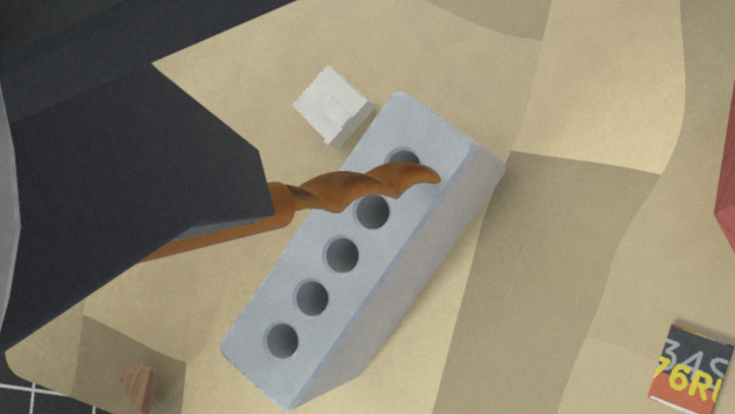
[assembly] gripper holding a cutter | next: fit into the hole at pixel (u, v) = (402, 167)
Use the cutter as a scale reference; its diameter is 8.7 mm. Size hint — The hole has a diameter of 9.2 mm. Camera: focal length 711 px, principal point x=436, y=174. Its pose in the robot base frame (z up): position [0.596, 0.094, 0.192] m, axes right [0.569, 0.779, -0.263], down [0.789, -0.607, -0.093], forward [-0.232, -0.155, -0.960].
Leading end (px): x=426, y=174
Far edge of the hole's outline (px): x=386, y=162
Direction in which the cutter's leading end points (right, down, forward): [0.50, -0.10, 0.86]
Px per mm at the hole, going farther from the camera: 3.7
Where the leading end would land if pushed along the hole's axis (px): x=431, y=175

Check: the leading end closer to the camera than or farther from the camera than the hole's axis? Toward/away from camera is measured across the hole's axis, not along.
Closer

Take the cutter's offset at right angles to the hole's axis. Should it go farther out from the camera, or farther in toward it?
Farther out from the camera, 7.9 mm.

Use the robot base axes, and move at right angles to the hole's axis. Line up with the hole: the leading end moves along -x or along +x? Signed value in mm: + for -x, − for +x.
6.3

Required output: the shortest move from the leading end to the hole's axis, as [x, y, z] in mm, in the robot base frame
[-6.3, -4.8, 0.0]

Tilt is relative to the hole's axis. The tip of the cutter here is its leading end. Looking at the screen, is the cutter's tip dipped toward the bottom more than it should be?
No

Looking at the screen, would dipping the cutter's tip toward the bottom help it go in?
Yes

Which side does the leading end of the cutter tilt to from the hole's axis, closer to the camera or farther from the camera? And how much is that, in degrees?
Closer, 11 deg

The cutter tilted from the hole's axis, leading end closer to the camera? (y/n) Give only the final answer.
Yes

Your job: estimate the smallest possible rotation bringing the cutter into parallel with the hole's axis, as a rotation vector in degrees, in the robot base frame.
[-18, 0, 0]

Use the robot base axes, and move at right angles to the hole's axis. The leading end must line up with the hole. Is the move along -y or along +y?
-y
